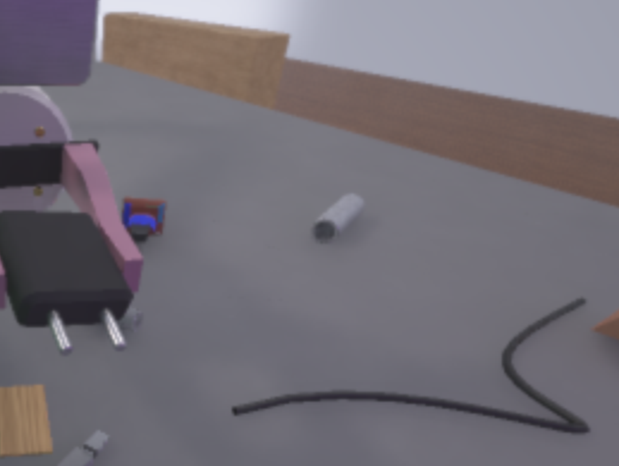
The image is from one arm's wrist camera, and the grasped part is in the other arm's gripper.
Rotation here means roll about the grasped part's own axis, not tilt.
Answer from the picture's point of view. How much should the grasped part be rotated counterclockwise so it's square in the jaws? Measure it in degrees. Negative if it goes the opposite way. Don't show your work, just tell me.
10.2

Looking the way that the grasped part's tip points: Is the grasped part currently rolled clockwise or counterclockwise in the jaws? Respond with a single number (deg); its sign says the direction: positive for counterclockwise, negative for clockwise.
10.2
